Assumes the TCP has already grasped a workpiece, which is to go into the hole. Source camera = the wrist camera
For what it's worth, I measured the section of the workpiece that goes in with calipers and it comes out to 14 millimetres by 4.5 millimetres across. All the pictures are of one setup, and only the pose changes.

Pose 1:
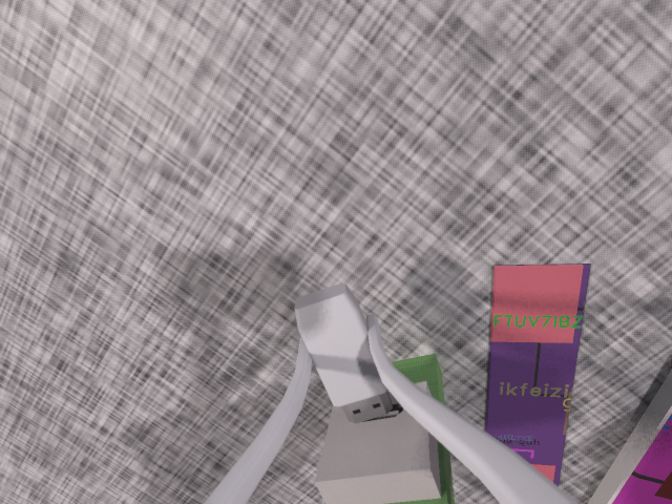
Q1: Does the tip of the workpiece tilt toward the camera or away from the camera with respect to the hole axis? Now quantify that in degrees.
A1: Away, 1°
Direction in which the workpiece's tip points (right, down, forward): [0.35, 0.88, 0.33]
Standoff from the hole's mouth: 0 mm

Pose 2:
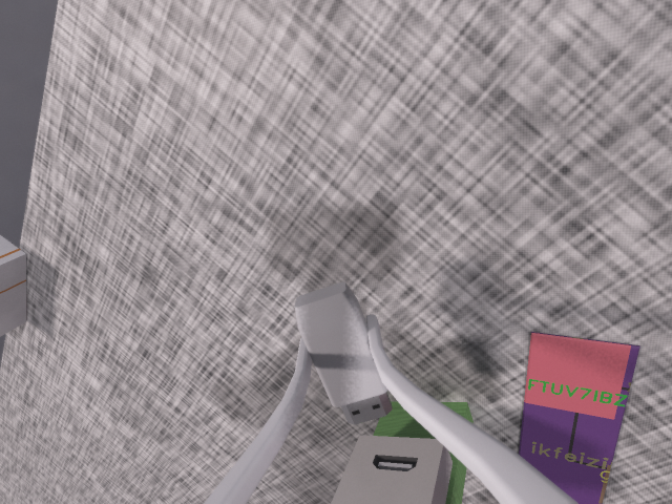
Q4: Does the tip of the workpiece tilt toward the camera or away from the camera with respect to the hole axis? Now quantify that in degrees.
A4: 0°
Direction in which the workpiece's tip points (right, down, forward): [0.34, 0.89, 0.30]
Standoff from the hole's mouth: 22 mm

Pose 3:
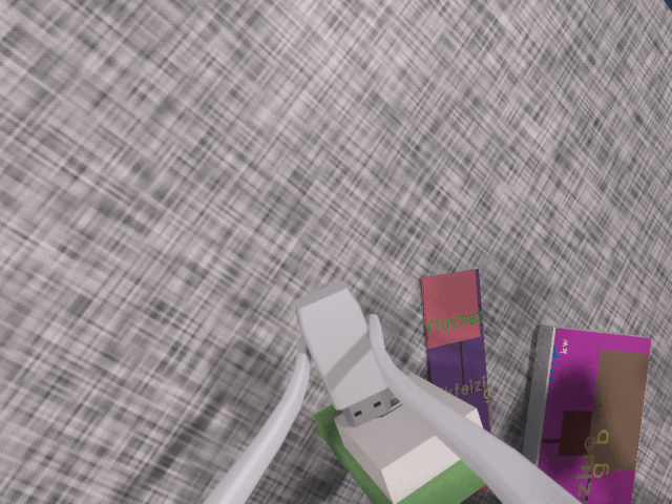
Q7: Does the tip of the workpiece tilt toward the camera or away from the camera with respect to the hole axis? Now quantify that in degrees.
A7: Away, 9°
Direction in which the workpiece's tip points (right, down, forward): [0.34, 0.89, 0.30]
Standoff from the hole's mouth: 1 mm

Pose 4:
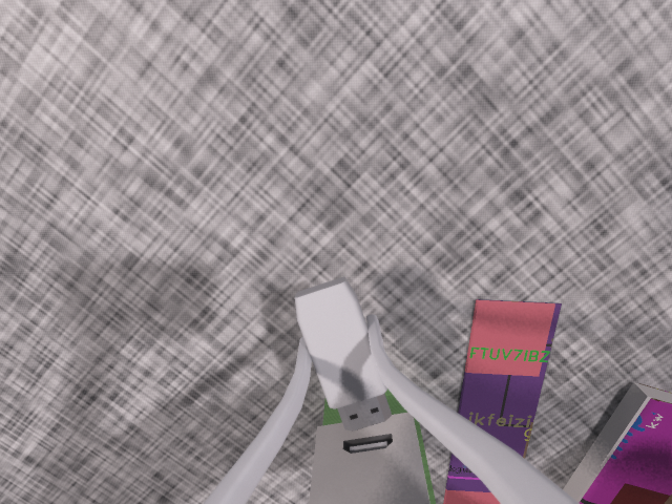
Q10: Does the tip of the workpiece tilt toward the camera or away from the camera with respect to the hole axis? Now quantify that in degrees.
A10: Toward, 10°
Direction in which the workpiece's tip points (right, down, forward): [0.32, 0.94, 0.15]
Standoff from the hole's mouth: 8 mm

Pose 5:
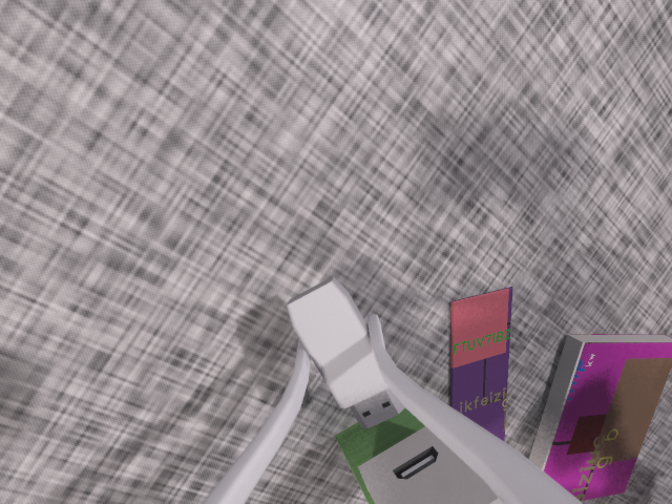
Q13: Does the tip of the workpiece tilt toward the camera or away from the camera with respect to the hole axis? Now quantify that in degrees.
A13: Toward, 16°
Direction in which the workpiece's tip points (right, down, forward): [0.49, 0.87, 0.10]
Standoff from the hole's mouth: 22 mm

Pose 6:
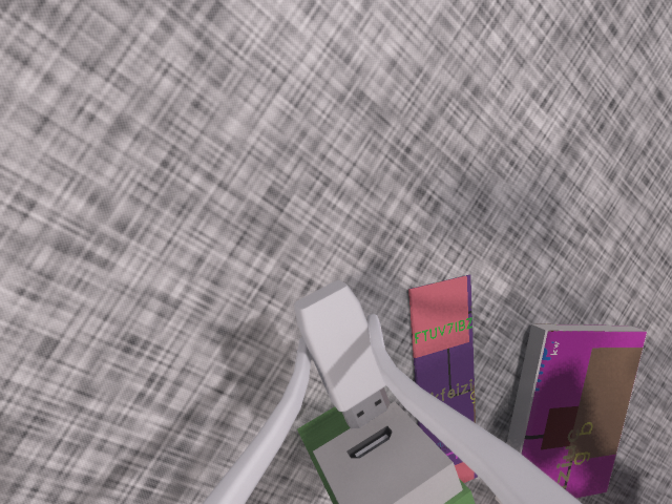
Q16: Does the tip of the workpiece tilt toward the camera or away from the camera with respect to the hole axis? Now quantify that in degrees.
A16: 0°
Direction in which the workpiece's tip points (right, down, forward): [0.34, 0.89, 0.30]
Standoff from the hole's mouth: 8 mm

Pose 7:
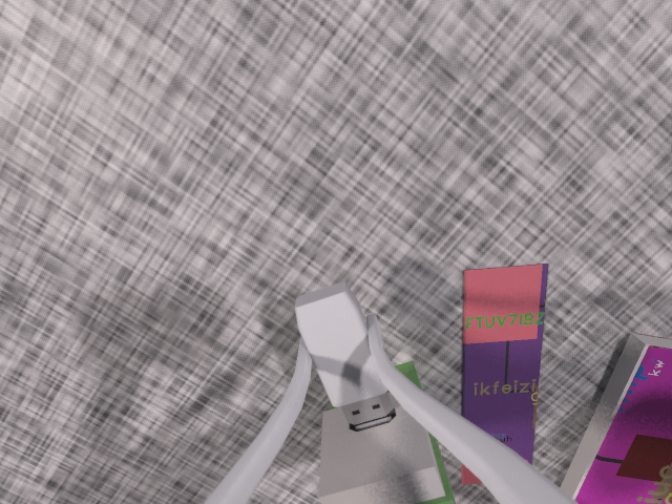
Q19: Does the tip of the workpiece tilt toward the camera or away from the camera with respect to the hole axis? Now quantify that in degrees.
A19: 0°
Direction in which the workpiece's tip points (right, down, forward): [0.34, 0.89, 0.30]
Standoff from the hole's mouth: 2 mm
